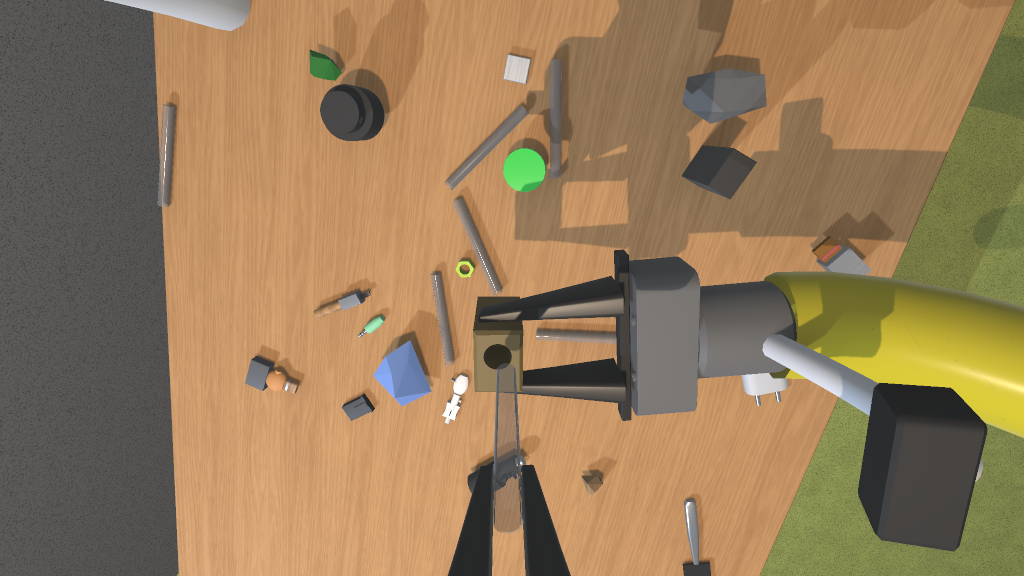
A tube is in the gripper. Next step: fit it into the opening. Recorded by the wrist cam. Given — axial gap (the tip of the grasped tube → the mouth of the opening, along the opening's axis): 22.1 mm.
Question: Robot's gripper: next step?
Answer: Shift the tube 4.5 mm left and 2.4 mm away from the camera. Then guide it straight in.
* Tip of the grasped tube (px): (506, 372)
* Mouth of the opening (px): (497, 357)
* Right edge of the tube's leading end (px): (516, 372)
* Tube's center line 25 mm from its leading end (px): (506, 398)
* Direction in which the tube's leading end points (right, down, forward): [-0.02, -0.31, 0.95]
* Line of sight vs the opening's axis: 26°
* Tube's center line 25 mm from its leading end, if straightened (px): (506, 397)
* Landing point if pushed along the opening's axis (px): (505, 352)
